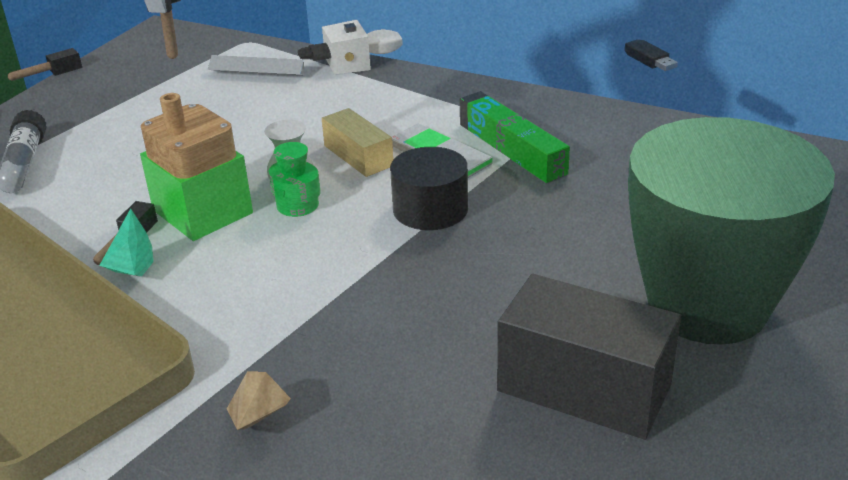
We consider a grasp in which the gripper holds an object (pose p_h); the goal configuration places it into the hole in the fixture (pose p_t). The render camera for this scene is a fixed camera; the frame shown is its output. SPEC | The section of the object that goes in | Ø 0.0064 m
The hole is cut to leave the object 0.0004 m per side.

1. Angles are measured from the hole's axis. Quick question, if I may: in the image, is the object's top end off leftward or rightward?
It is off 2° rightward.
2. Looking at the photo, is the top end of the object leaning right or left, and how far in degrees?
Right, 2°
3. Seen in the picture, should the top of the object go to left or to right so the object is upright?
left
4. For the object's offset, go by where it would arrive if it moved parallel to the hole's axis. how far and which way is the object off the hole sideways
6.0 mm right
